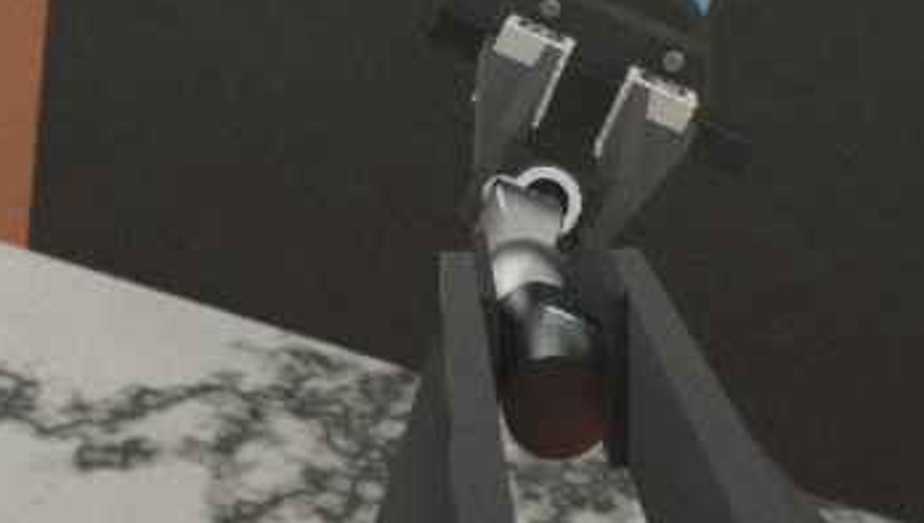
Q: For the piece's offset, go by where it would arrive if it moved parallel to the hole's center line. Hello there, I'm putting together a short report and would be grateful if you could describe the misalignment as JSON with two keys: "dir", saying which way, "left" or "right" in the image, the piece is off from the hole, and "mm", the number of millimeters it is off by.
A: {"dir": "left", "mm": 7}
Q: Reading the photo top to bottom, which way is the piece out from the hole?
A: Toward the top
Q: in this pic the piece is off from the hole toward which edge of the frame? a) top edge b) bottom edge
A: a
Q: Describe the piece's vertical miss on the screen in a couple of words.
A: Too far up
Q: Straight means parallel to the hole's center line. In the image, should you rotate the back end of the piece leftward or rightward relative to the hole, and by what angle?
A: Leftward, 4°
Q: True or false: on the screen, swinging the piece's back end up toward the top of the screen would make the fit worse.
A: False
